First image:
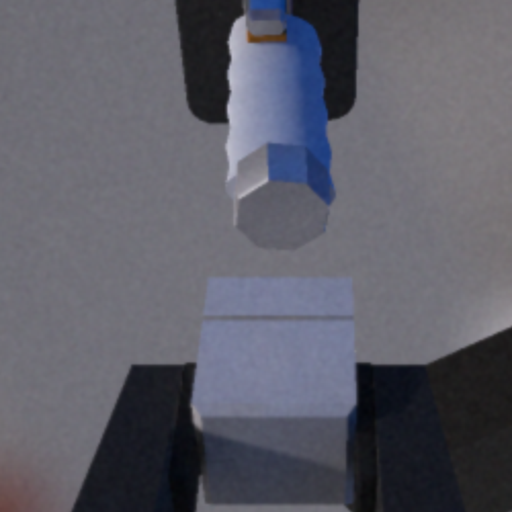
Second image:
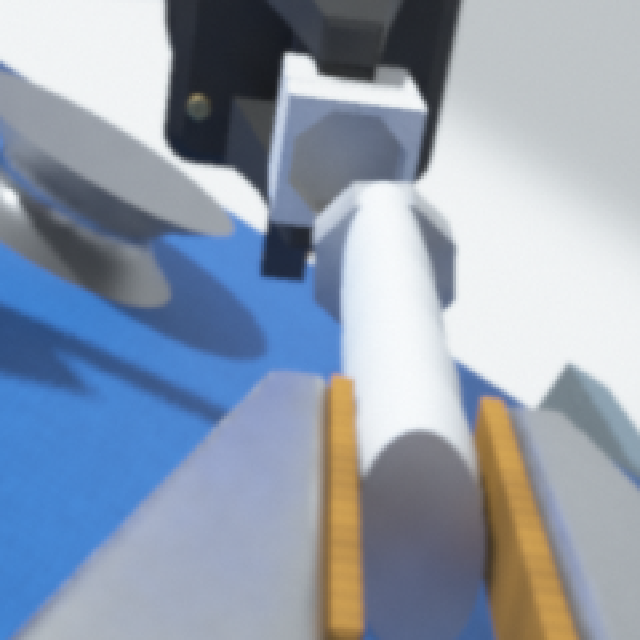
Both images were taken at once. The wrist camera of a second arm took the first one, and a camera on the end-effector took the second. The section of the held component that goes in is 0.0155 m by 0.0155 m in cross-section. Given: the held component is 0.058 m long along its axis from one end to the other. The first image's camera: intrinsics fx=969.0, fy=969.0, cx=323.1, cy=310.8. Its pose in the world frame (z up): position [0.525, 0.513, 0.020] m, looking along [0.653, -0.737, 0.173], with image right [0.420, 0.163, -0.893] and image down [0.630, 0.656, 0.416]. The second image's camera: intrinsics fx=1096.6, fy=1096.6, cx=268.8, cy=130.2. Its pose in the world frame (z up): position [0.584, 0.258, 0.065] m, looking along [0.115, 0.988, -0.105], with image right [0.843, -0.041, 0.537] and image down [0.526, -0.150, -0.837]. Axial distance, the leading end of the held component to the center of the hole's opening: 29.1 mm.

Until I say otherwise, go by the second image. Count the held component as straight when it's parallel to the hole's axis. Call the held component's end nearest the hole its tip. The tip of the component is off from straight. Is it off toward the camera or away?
away
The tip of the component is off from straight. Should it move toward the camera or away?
toward
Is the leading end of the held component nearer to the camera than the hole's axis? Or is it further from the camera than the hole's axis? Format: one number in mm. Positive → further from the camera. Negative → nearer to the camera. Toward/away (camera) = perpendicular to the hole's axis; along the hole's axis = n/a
-0.4
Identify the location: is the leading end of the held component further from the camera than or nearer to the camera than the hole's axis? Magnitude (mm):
nearer, 0.4 mm
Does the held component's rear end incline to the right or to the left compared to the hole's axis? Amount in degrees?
left, 3 degrees
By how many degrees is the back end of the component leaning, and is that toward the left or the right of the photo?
3°, toward the left.
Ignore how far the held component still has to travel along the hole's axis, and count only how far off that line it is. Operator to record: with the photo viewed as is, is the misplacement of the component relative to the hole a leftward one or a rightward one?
Rightward
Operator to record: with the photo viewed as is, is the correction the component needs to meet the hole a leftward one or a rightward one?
Leftward
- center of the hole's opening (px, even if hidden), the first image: (282, 330)
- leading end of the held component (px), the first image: (281, 216)
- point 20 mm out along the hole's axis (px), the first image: (286, 243)
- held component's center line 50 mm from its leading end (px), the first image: (275, 53)
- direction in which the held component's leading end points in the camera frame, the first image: [0.05, 0.72, -0.69]
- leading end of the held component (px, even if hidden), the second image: (380, 243)
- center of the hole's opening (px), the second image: (347, 167)
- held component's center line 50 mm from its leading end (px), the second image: (409, 477)
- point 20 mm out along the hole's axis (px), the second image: (359, 220)
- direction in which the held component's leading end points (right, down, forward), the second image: [0.06, -0.24, 0.97]
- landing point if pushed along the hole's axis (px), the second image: (359, 161)
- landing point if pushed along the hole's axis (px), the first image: (275, 338)
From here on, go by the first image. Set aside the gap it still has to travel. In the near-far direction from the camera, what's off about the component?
It's too far from the camera.
